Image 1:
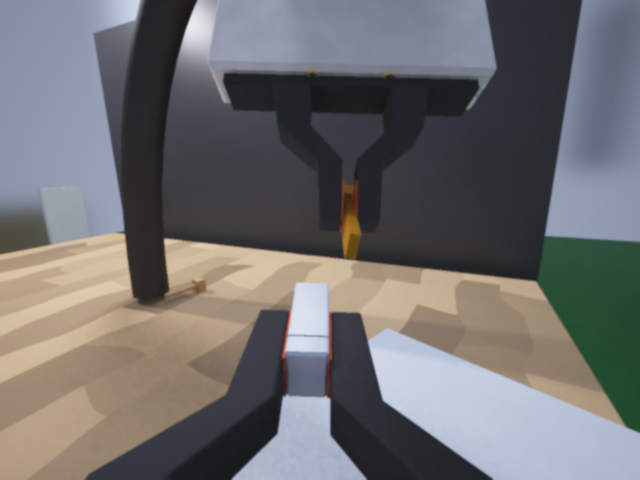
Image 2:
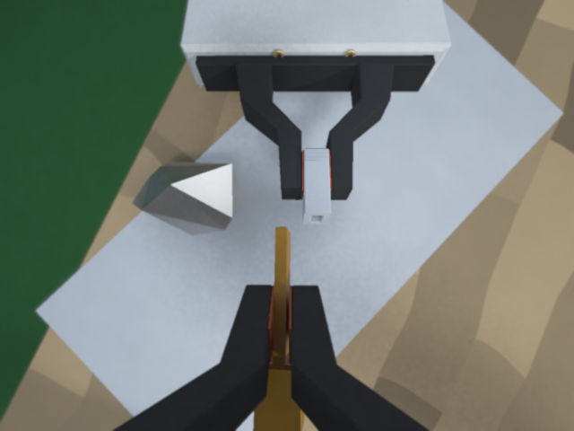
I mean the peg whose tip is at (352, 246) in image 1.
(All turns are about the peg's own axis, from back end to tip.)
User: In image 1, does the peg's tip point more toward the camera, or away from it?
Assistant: Toward
